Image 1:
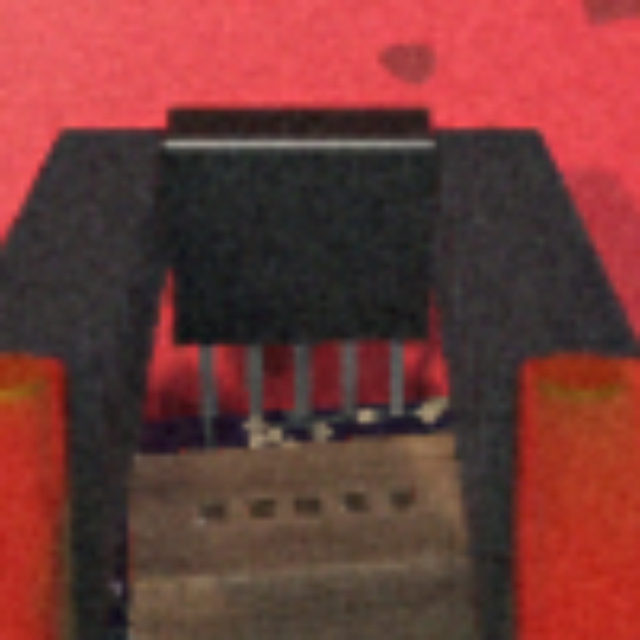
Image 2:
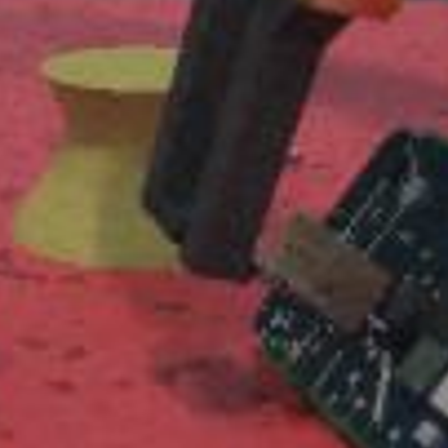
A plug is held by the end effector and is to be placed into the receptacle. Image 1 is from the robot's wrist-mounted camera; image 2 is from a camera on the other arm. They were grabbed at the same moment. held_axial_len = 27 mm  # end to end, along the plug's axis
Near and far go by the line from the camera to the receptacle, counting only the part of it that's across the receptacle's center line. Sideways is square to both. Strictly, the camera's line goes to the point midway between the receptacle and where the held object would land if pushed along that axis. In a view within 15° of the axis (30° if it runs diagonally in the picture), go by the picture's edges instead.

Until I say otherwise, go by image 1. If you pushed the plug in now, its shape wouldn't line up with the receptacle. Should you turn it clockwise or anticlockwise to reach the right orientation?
Turn it anticlockwise.

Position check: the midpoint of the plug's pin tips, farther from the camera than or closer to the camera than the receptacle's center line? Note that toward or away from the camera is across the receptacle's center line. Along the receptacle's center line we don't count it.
Farther

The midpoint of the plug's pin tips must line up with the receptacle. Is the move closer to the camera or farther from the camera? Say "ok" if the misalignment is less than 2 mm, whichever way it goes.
Closer

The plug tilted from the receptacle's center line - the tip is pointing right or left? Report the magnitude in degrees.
0 degrees
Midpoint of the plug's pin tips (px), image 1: (302, 411)
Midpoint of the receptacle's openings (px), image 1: (307, 503)
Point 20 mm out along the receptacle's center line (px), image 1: (305, 306)
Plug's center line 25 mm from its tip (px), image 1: (299, 146)
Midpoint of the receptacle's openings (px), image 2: (305, 256)
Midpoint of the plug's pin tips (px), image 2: (273, 278)
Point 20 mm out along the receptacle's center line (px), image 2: (227, 200)
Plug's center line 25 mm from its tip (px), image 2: (169, 214)
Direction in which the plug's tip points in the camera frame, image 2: [0.81, 0.37, 0.46]
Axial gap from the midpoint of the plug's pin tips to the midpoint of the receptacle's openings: 2.7 mm
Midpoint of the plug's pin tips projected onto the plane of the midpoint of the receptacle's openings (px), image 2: (283, 285)
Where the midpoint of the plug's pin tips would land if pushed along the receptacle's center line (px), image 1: (302, 436)
